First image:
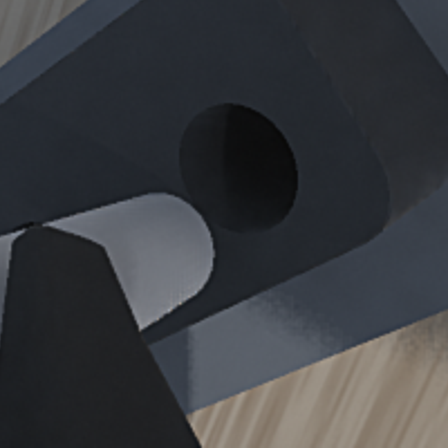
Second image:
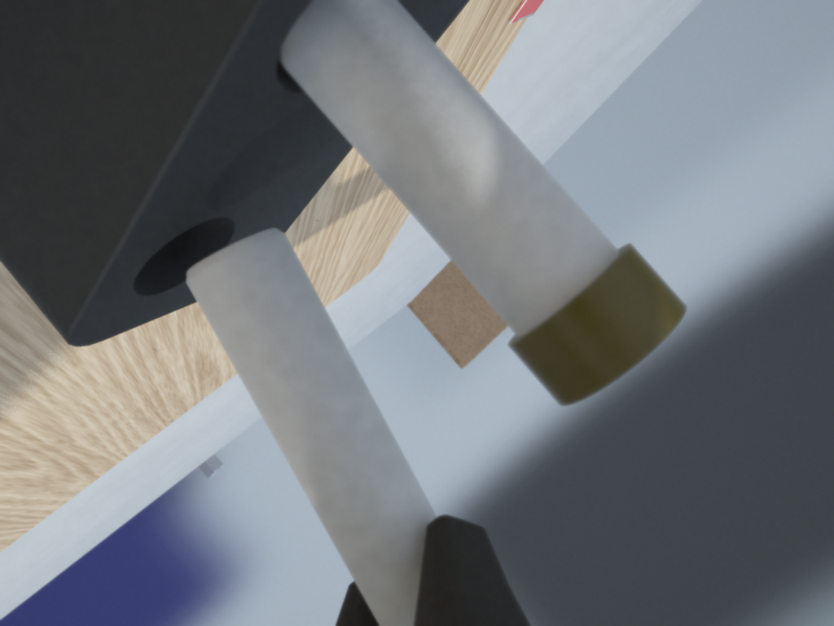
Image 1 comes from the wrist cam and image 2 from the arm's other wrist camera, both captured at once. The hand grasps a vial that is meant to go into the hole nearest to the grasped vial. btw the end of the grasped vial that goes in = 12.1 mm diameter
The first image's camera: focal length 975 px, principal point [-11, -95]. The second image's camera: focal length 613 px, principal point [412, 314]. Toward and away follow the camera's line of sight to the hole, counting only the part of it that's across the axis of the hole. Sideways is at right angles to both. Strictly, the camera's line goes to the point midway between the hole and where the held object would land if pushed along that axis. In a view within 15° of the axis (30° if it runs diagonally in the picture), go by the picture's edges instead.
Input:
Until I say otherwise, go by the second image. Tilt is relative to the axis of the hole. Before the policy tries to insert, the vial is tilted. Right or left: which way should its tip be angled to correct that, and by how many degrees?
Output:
Left, 11 degrees

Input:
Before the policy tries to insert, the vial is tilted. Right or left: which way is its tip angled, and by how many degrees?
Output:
Right, 11 degrees

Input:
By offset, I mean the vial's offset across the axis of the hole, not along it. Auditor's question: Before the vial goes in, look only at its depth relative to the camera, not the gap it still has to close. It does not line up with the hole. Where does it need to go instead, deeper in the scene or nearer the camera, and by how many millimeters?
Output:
Deeper in the scene, 9.7 mm

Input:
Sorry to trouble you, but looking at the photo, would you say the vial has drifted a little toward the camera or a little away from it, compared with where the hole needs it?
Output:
toward

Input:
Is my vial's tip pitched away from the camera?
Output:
No.

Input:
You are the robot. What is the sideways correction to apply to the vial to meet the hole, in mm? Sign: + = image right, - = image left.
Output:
-4.7 mm
